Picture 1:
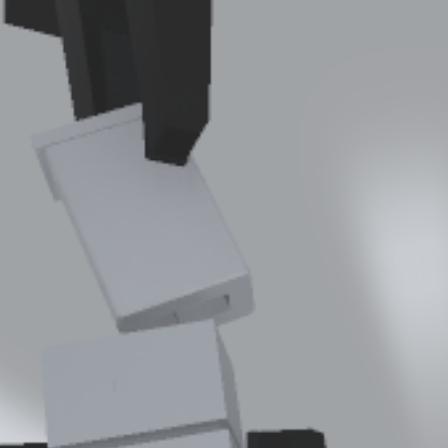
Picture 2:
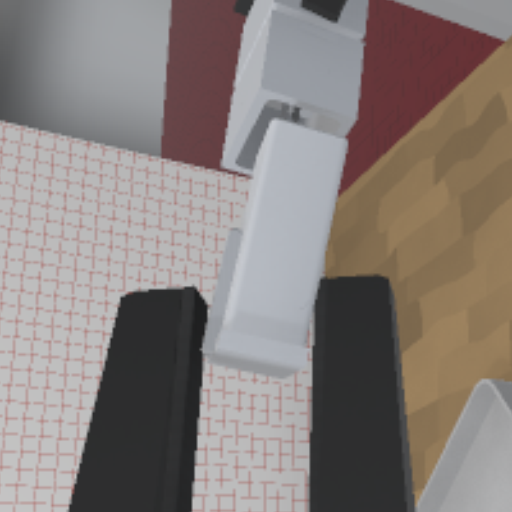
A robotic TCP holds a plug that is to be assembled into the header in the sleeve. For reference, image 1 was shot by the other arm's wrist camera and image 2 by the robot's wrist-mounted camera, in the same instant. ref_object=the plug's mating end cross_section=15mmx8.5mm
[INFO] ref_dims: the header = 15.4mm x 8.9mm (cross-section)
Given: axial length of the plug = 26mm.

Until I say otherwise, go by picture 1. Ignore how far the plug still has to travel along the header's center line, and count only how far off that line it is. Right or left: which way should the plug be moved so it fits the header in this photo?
left
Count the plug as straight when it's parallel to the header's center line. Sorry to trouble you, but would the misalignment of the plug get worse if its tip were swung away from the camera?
No
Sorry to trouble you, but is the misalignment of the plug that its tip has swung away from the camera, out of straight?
No
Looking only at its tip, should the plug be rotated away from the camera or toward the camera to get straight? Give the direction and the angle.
Away from the camera, 4°
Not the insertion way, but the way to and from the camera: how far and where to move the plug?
1.5 mm farther from the camera
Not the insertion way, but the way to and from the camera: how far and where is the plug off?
1.5 mm too close to the camera
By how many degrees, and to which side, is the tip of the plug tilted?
15° to the right
